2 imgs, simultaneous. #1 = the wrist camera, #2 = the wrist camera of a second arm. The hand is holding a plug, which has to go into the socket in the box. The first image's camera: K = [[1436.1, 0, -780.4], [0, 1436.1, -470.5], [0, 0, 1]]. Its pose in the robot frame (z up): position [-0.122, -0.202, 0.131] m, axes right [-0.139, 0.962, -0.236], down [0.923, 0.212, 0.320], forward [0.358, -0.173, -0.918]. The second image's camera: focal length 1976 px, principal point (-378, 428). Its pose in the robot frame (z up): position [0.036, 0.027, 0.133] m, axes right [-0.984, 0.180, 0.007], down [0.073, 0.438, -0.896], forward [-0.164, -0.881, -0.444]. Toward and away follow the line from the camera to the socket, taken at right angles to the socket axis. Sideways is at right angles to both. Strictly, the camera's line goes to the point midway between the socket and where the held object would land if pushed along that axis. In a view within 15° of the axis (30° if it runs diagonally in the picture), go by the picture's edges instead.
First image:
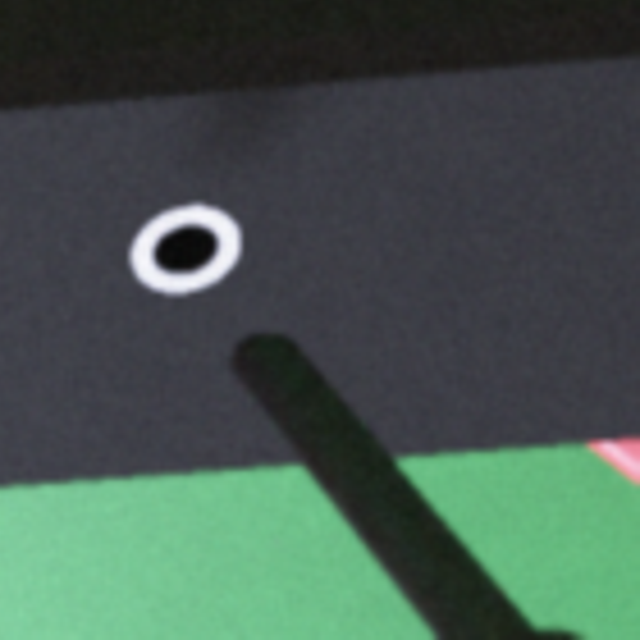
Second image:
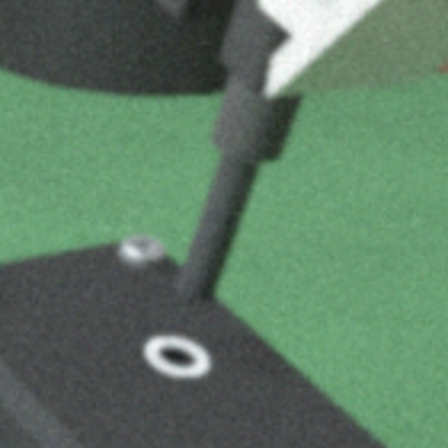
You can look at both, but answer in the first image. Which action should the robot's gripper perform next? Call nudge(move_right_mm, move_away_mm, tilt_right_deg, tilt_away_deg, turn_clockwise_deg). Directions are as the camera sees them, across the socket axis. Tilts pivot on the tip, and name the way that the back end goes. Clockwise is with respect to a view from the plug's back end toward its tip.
nudge(0.5, 0.3, 0, -1, 0)
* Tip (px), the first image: (257, 351)
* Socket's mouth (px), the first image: (185, 249)
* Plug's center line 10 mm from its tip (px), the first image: (390, 516)
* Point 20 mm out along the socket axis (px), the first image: (438, 562)
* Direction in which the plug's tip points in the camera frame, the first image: [0.00, -0.31, 0.95]
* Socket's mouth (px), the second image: (177, 357)
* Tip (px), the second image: (194, 295)
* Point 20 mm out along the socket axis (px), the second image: (233, 195)
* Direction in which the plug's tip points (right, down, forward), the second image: [-0.10, 0.77, 0.62]
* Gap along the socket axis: 7.6 mm
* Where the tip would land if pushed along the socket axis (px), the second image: (173, 354)
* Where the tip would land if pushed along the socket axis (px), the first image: (176, 250)
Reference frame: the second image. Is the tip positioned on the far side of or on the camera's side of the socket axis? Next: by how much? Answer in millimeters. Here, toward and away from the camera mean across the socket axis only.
0.4 mm to the far side
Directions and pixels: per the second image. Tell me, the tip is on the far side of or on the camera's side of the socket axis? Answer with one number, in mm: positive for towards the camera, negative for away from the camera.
-0.4
